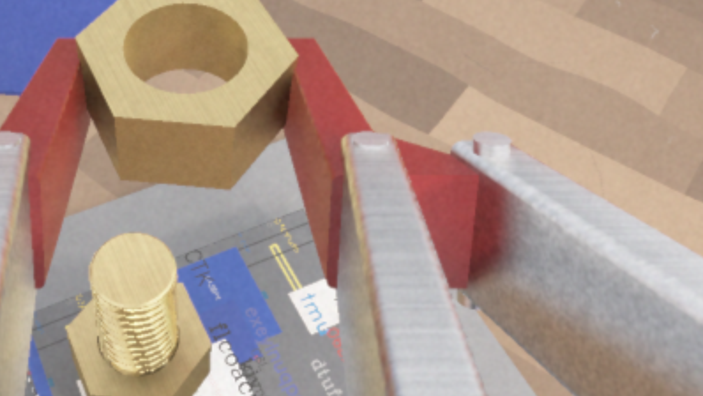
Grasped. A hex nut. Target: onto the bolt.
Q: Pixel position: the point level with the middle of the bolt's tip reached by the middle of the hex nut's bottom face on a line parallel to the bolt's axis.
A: (185, 270)
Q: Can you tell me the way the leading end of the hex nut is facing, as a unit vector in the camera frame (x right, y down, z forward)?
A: [0.00, 0.68, 0.73]
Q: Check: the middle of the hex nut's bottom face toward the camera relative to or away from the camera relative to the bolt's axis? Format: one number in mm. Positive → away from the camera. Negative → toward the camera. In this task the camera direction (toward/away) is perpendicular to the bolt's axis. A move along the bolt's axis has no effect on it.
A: -1.3
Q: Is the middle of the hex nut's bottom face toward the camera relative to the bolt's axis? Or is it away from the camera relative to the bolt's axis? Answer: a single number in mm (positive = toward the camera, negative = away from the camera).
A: 1.3
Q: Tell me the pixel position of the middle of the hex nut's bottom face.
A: (185, 112)
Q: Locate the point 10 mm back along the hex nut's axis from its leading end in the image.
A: (185, 74)
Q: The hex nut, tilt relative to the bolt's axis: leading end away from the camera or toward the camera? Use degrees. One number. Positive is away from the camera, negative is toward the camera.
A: 0
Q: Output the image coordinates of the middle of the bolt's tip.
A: (132, 268)
